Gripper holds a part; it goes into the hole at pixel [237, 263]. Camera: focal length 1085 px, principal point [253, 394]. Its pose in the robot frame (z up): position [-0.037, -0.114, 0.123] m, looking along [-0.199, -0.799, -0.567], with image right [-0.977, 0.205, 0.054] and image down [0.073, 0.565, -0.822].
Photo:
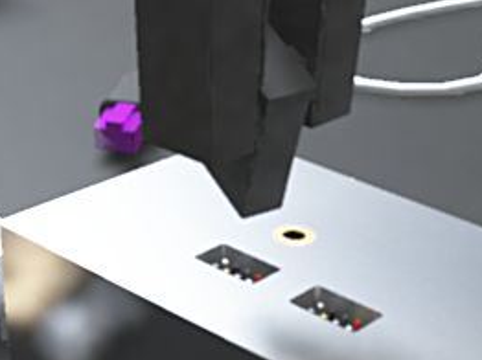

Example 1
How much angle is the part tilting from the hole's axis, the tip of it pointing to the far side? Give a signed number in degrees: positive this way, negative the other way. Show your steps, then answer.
If it were straight, the part would be seen about 66° from end-on
It's seen about 47° from end-on
Its back end leans 66 - 47 = 19° to the near side, so its tip points to the far side
So: 19

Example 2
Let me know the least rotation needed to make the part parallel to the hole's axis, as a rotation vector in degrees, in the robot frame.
[20, 2, 0]

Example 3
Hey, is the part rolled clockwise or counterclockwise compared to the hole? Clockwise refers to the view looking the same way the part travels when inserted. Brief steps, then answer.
Across its tip, its midline runs from [220, 192] to [263, 180]
Matched to the hole, that would run from [225, 197] to [258, 176]
So it's rolled about 18° clockwise
So: Clockwise

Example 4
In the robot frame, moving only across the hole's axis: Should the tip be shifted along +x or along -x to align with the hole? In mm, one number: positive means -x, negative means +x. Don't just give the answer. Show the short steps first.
Move right ≈ -0.2 mm, along [-0.98, 0.22, 0.00]
Move to the far side ≈ 7.7 mm, along [-0.22, -0.98, 0.00]
x: -0.2 × -0.98 + 7.7 × -0.22 = -1.5 mm
So: 1.5

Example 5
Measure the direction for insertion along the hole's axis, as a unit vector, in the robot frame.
[0.00, 0.00, -1.00]

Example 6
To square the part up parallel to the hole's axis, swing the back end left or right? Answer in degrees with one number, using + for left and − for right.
6

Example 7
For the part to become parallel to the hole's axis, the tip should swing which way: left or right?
Right

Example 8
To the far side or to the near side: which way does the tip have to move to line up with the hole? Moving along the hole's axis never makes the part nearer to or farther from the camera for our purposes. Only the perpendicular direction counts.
Far side

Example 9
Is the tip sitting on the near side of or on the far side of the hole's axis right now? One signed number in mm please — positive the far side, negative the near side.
-7.7

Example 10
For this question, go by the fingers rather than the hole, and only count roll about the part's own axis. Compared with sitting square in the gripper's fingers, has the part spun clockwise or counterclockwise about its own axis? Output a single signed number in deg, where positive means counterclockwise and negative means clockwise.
-16

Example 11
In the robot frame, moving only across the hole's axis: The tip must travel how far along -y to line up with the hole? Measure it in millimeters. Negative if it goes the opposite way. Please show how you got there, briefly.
Move right ≈ -0.2 mm, along [-0.98, 0.22, 0.00]
Move to the far side ≈ 7.7 mm, along [-0.22, -0.98, 0.00]
y: -0.2 × 0.22 + 7.7 × -0.98 = -7.6 mm
So: 7.6

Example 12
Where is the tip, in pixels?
[242, 186]

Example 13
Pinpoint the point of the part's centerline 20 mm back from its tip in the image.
[263, 81]

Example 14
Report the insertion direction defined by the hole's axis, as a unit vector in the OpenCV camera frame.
[-0.05, 0.82, 0.57]

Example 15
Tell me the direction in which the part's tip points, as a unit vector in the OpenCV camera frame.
[-0.16, 0.57, 0.80]

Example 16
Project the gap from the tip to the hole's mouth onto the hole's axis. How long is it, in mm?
17.2 mm

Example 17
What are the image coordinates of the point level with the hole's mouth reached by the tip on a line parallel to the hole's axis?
[236, 285]

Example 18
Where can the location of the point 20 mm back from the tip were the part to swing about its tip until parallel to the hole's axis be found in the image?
[248, 56]
